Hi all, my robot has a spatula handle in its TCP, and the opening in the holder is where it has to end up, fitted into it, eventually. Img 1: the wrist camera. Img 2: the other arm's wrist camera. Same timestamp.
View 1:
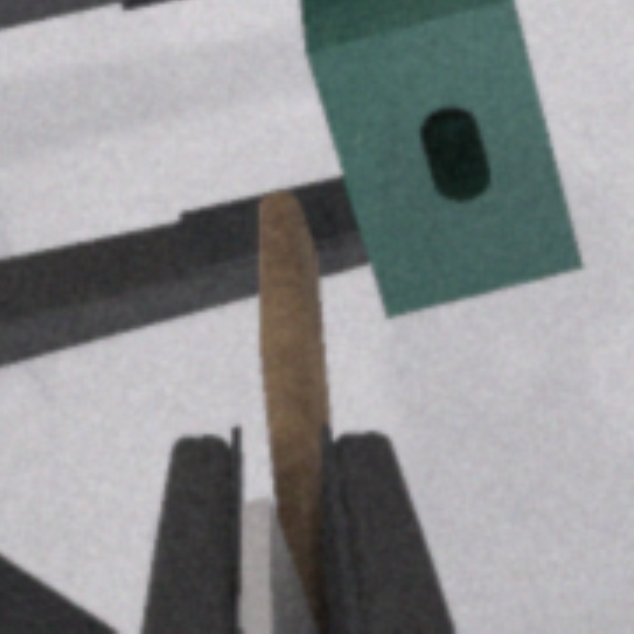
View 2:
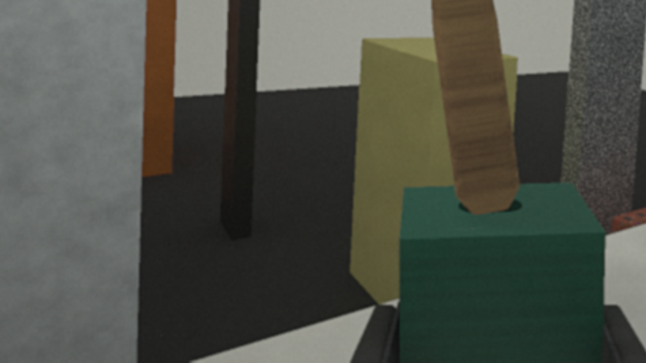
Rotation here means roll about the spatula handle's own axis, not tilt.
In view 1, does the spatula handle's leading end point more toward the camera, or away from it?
away

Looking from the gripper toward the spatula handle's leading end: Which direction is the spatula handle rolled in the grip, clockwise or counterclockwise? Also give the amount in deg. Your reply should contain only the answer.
18° counterclockwise

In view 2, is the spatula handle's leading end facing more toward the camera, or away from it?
away

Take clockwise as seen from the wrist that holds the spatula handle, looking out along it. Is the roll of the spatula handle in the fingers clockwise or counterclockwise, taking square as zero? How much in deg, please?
18° counterclockwise

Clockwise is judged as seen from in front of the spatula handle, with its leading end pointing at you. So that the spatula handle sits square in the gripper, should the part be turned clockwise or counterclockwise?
counterclockwise

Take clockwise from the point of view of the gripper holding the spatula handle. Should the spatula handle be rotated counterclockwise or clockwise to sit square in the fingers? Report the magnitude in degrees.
18° clockwise
